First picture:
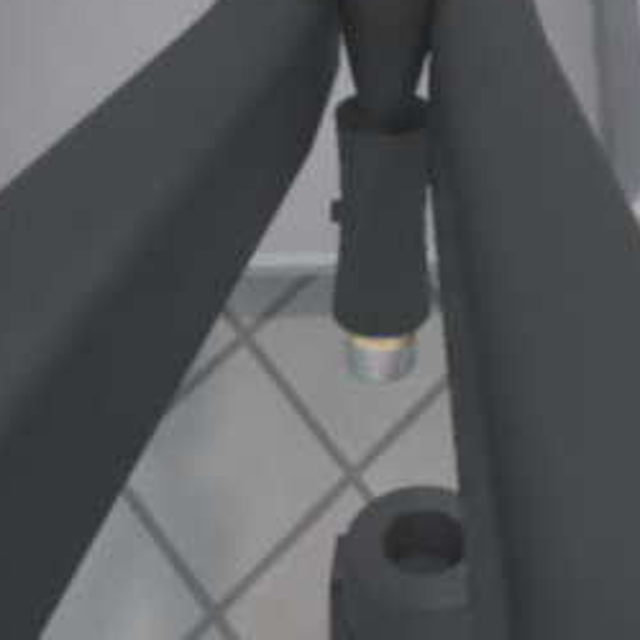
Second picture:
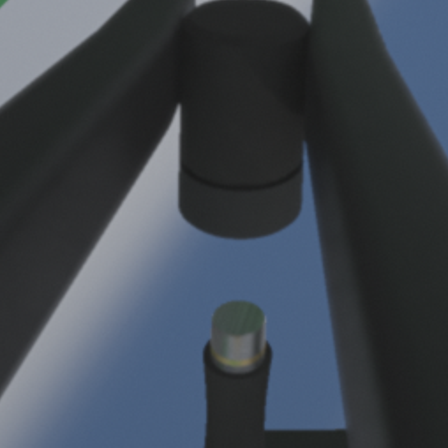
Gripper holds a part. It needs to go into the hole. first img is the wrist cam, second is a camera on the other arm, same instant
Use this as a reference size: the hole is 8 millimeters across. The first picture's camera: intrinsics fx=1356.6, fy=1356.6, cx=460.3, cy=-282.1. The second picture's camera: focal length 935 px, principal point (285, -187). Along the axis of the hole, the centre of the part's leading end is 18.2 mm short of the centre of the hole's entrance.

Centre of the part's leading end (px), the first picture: (380, 359)
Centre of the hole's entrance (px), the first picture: (424, 540)
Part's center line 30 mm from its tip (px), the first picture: (387, 47)
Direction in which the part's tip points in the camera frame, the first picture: [-0.03, 0.99, 0.17]
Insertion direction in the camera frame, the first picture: [-0.03, 0.99, 0.16]
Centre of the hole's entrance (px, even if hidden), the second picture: (240, 205)
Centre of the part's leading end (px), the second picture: (238, 317)
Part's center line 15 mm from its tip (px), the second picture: (235, 422)
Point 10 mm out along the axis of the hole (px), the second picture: (237, 281)
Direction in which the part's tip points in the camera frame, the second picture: [0.04, -0.99, -0.14]
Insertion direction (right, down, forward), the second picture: [0.04, -0.99, -0.14]
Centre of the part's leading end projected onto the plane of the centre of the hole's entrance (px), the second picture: (243, 185)
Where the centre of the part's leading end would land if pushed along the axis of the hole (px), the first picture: (376, 536)
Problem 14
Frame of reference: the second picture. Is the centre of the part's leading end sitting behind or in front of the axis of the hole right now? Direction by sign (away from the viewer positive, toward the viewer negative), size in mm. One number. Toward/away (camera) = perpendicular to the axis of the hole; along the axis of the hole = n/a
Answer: 4.5
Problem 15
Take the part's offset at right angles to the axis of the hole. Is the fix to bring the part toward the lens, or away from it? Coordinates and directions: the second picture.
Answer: Toward the lens, 4.5 mm.
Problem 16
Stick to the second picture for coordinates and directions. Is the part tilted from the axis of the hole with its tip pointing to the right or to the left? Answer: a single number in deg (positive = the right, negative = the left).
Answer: 0
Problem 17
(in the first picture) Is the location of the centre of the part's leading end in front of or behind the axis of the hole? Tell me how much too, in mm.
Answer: Behind, 0.4 mm
